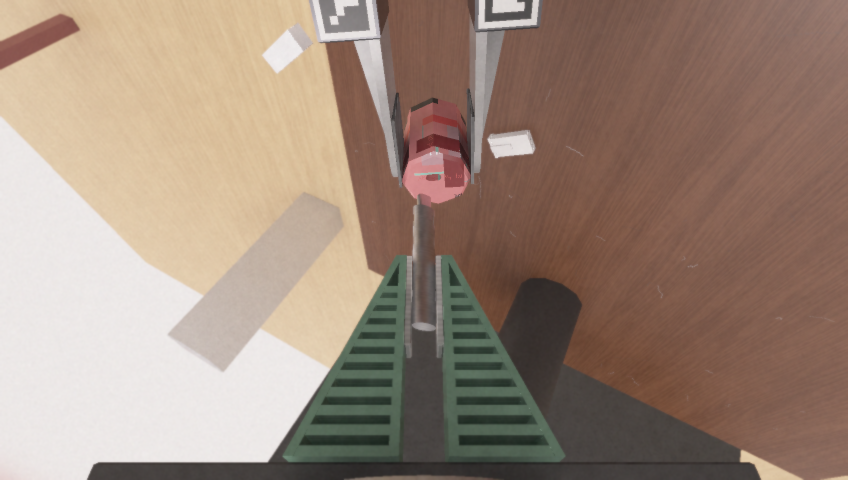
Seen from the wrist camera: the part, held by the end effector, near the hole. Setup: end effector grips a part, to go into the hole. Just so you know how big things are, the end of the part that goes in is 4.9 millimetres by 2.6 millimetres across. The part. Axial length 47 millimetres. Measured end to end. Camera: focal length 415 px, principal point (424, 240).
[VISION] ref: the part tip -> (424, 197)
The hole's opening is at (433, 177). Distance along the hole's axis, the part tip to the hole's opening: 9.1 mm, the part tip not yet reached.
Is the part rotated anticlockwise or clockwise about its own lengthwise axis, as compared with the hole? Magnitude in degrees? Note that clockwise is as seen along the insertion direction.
Clockwise, 30.8 deg
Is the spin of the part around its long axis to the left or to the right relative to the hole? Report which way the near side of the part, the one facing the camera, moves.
Right
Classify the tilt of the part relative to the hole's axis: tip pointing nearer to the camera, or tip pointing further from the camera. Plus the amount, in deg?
0.0 deg
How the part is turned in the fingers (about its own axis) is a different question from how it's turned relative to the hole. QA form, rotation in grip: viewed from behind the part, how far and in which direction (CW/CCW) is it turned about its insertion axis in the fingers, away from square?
25.5° CW
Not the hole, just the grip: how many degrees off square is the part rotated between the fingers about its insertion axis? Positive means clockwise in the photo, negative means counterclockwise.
25.5°
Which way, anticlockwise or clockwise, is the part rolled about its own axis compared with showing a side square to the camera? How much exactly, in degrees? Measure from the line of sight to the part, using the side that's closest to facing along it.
Clockwise, 25.5 deg
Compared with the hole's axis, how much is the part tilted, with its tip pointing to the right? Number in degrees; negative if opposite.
0.0
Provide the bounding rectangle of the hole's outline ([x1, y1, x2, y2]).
[425, 173, 441, 181]
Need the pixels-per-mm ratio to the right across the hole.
2.9
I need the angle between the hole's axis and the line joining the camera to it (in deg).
42.2 deg
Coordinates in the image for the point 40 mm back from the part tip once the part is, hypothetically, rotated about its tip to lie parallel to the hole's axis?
(424, 301)
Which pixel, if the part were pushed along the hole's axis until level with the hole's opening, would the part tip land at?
(424, 178)
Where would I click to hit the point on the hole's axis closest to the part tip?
(433, 196)
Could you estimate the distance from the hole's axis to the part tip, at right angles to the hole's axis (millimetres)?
3 mm
